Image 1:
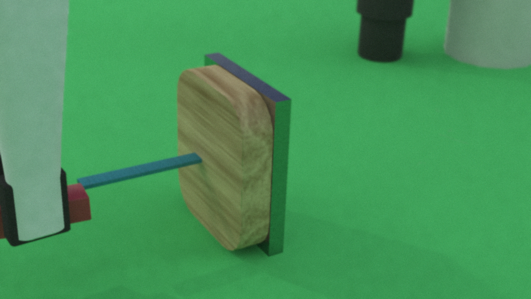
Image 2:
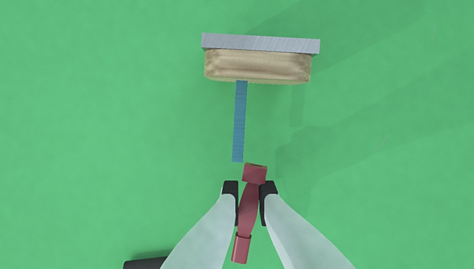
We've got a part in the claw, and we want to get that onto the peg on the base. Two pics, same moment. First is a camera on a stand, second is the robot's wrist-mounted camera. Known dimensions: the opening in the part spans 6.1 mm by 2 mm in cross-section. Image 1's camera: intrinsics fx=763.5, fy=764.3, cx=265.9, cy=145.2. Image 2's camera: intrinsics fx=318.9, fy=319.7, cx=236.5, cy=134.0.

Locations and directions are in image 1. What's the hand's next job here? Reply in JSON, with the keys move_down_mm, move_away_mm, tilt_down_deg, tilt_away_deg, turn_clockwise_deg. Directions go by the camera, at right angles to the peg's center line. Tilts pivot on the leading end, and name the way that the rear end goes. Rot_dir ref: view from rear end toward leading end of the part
{"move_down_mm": -5.4, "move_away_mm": 8.3, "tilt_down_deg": 3, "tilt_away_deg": -6, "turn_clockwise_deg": 6}

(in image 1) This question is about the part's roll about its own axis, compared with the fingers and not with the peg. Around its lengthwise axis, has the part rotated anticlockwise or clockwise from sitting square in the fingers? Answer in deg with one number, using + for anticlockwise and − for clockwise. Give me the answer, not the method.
6
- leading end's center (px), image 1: (86, 200)
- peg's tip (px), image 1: (80, 184)
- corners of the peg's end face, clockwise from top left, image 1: (76, 178), (82, 186), (83, 190), (77, 182)
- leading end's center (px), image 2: (256, 165)
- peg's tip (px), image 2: (237, 162)
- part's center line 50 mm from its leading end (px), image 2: (239, 255)
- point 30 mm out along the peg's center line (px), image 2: (233, 218)
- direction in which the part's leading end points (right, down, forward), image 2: [0.17, -0.98, -0.13]
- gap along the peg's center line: 1.4 mm
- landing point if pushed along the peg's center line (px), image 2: (256, 162)
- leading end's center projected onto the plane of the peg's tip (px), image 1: (90, 199)

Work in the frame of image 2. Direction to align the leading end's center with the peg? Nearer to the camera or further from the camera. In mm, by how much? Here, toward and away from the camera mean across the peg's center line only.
nearer, 0.8 mm
